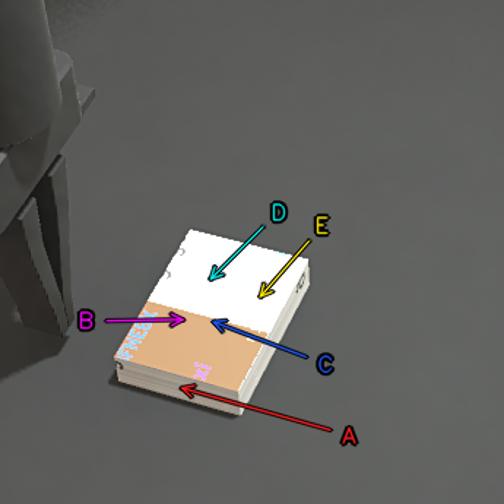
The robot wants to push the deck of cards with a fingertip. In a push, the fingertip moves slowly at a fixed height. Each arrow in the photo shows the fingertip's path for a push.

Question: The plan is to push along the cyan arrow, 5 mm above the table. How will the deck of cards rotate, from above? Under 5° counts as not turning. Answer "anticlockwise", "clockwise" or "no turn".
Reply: anticlockwise
